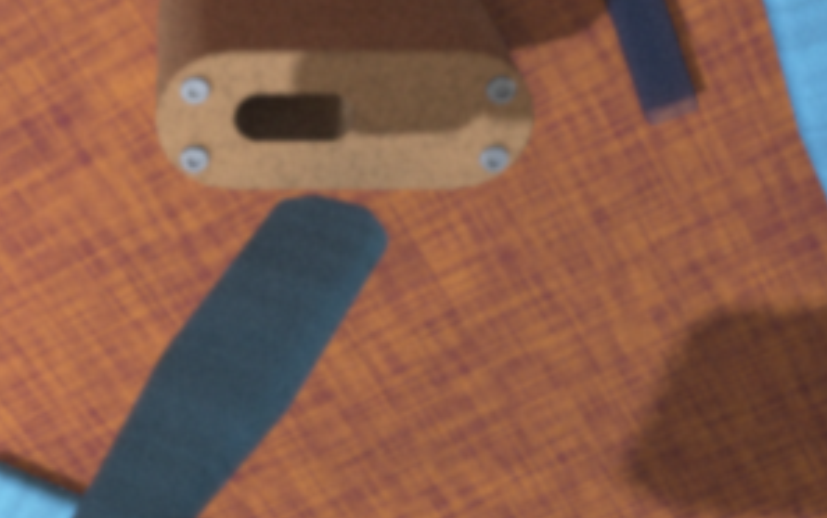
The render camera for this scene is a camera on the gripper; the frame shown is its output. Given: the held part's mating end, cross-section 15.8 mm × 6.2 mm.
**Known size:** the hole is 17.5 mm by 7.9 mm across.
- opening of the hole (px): [293, 117]
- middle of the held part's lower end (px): [340, 211]
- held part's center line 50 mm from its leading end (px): [172, 456]
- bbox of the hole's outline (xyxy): [233, 93, 354, 142]
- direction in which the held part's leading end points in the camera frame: [0.44, -0.41, 0.80]
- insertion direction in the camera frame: [0.00, -0.40, 0.92]
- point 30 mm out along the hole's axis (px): [314, 225]
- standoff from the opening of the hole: 21.0 mm
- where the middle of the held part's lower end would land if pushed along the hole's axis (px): [323, 138]
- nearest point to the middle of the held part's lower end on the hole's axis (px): [307, 189]
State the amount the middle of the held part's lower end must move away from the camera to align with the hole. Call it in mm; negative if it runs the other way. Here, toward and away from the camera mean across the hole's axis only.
-4.2
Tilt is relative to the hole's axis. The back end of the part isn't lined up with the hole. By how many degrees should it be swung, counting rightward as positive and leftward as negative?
+27°
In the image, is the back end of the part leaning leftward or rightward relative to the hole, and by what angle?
Leftward, 27°
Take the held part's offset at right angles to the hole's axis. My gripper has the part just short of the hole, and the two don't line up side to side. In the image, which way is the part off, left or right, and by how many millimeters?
Right, 3.6 mm
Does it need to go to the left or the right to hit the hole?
left
